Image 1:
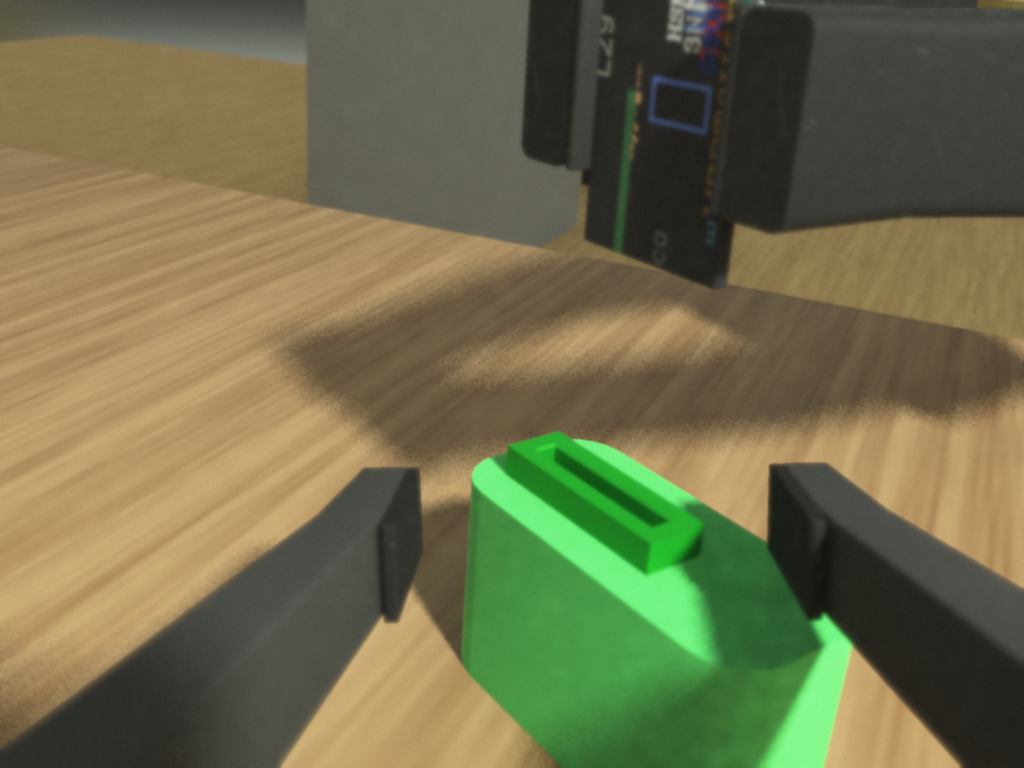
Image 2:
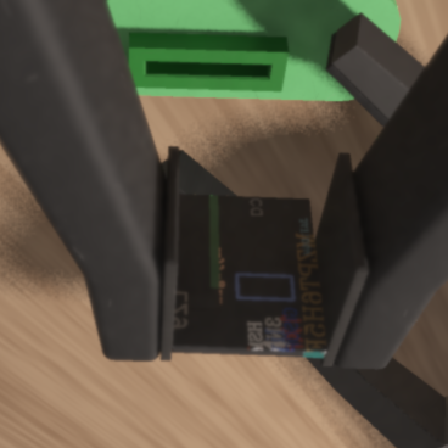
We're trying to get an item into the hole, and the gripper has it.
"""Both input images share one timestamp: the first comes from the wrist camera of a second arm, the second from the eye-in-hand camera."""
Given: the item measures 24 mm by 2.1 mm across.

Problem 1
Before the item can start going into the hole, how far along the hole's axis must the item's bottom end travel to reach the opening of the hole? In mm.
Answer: 34 mm
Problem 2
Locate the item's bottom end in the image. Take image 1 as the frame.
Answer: (650, 262)
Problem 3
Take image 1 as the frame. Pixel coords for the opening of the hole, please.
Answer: (600, 482)
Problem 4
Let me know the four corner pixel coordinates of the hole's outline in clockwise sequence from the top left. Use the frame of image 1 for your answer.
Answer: (538, 449), (555, 444), (670, 519), (652, 525)
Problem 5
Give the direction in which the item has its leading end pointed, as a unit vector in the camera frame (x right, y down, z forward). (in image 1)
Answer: [-0.05, 0.92, 0.39]
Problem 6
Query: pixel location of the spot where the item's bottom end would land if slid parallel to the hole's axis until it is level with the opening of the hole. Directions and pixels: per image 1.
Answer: (621, 500)
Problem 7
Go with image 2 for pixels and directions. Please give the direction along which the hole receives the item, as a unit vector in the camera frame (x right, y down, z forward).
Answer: [0.00, -0.81, 0.59]
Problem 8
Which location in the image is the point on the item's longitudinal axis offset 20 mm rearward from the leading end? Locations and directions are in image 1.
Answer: (668, 100)
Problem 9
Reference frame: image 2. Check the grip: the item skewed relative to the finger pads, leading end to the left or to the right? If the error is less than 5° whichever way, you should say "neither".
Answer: neither
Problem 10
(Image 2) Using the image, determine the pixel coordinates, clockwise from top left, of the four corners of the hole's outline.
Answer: (145, 62), (270, 65), (268, 78), (145, 75)
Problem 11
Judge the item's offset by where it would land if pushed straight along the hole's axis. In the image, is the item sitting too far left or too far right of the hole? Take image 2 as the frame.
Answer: Right
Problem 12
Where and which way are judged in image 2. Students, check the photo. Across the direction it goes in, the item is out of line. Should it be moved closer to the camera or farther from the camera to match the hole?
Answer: Closer
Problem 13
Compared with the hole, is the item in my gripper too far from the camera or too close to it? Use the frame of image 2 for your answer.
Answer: It's too far from the camera.
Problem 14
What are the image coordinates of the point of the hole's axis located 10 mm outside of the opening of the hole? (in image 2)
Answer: (208, 103)
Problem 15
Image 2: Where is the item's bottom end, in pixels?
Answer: (242, 199)
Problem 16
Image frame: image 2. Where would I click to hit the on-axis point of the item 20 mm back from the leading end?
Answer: (246, 290)
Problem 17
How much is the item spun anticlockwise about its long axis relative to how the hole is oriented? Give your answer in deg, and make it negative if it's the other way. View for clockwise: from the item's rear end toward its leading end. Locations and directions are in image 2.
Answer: 0.0
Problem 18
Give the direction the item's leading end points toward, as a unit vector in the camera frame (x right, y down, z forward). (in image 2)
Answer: [0.01, -0.81, 0.59]
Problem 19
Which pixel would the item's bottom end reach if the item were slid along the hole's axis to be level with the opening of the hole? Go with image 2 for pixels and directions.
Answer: (233, 74)
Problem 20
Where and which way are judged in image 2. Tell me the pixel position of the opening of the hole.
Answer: (207, 70)
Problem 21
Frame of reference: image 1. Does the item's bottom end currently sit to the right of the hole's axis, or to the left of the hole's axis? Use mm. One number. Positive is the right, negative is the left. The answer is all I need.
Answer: 3
